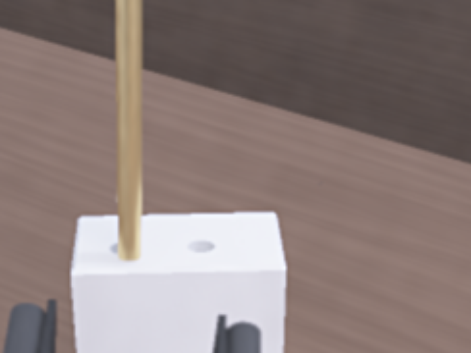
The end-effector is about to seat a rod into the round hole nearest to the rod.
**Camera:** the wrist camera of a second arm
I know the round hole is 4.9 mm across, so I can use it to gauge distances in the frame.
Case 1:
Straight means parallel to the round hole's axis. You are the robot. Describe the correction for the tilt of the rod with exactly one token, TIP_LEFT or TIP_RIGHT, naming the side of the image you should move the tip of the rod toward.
TIP_RIGHT
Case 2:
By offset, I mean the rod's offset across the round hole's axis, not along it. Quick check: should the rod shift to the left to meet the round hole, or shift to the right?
It should shift to the left.
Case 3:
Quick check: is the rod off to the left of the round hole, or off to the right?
It's off to the right.
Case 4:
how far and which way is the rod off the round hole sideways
1 mm right
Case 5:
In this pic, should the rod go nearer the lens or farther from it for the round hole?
Farther
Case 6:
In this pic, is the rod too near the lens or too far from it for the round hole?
Too near
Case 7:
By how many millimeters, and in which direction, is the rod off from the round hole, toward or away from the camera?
4 mm toward the camera
